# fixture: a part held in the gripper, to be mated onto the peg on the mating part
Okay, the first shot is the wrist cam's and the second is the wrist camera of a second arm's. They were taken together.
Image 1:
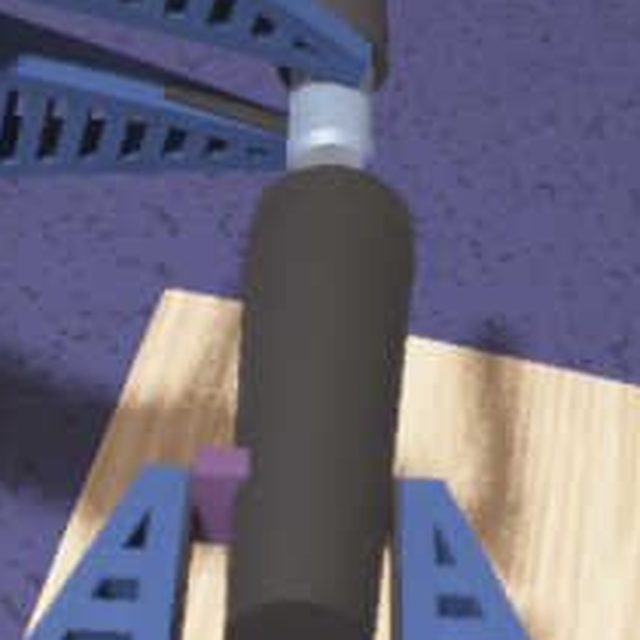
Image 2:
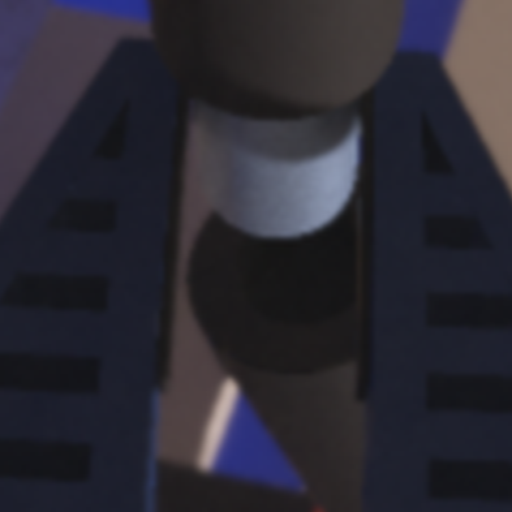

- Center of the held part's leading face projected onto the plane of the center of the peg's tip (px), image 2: (308, 177)
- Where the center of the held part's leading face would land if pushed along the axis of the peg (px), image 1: (334, 155)
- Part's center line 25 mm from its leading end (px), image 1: (323, 343)
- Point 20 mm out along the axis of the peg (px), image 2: (277, 276)
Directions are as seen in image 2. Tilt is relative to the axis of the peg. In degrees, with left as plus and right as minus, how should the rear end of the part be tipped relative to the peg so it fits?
+12.3°
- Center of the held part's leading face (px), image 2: (306, 261)
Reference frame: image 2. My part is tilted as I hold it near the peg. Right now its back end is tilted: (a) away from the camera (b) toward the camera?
b
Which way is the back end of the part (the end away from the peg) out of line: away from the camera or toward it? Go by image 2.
Toward it
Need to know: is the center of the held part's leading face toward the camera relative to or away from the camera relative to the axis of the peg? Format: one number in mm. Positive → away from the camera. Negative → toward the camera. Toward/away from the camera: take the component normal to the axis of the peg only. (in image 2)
-0.2
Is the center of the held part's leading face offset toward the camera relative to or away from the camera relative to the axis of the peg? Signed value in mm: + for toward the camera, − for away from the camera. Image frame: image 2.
+0.2
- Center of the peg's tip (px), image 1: (329, 168)
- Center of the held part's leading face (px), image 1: (332, 235)
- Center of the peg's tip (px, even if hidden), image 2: (277, 174)
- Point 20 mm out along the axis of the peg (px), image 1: (325, 267)
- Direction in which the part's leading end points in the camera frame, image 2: [-0.21, -0.55, -0.81]
